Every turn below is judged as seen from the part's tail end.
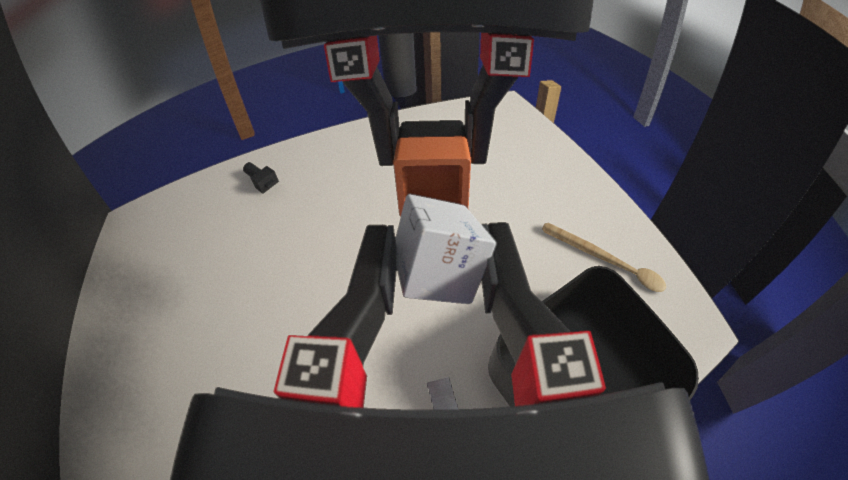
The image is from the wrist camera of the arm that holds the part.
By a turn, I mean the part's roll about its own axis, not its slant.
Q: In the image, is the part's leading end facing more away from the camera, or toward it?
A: away
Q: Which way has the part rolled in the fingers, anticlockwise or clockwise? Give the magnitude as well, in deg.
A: 17° clockwise
